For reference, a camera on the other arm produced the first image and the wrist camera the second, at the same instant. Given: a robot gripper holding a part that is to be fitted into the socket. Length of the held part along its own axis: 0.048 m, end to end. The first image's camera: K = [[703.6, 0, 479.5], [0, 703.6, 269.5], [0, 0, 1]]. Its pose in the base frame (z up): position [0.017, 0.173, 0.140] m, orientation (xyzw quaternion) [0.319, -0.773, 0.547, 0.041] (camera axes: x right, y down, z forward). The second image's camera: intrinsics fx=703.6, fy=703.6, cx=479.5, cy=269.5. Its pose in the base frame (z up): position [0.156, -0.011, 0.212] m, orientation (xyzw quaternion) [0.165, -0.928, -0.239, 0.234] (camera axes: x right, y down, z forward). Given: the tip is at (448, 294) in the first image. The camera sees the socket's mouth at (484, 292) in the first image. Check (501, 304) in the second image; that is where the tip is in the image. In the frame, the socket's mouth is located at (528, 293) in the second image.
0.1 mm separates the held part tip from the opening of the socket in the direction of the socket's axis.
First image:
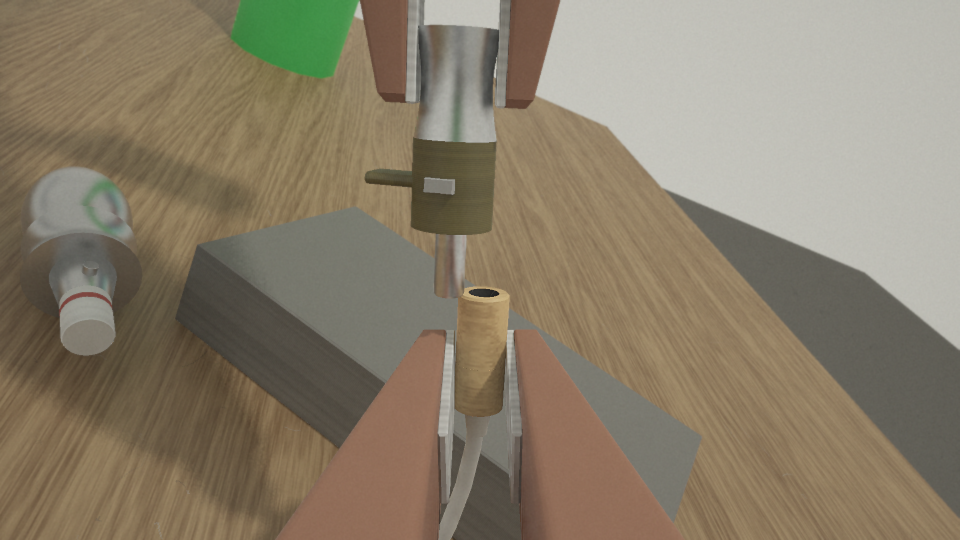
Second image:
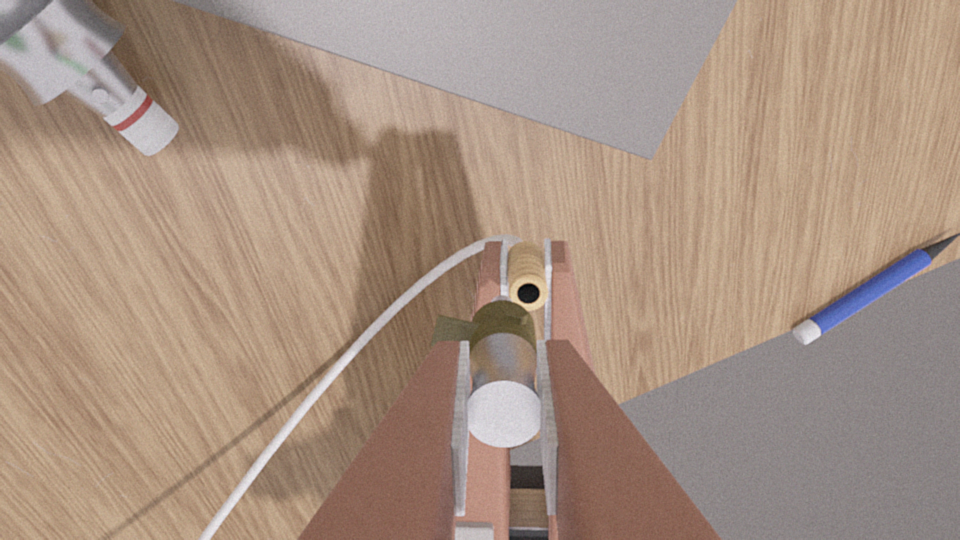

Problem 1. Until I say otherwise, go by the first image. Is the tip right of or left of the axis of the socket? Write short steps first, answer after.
Tip at (448, 294), socket at (484, 292)
Gap along the axis ≈ 0.1 mm
Pushed straight in, it lands at (448, 295)
Its miss has a component of 35.2 px left
Scale that way ≈ 5.17 px/mm
Offset = 35.2 / 5.17 = 6.8 mm
Answer: Left

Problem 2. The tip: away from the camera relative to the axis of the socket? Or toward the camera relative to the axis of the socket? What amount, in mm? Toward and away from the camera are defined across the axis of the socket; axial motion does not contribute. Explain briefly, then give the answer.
The first image: tip at (448, 294), socket at (484, 292)
The second image: tip at (501, 304), socket at (528, 293)
Let g be the gap along the axis, d the offset away from the first image's camera, and s the offset to the right in the first image
s ≈ -6.8 mm
In the first image it looks -0.7 mm out along the axis: 0.96 g + 0.28 d + 0.01 s = -0.7
In the second image it looks 2.1 mm out along the axis: 0.43 g - 0.9 d + 0.07 s = 2.1
Solving: g = 0.2 mm, d = -2.8 mm
Answer: Toward, 2.8 mm
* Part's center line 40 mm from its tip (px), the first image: (457, 78)
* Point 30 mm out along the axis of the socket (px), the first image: (492, 137)
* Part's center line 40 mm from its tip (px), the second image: (503, 391)
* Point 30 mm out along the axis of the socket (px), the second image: (534, 353)
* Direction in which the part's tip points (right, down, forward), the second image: [0.02, -0.39, 0.92]
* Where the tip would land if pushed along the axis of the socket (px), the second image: (501, 304)
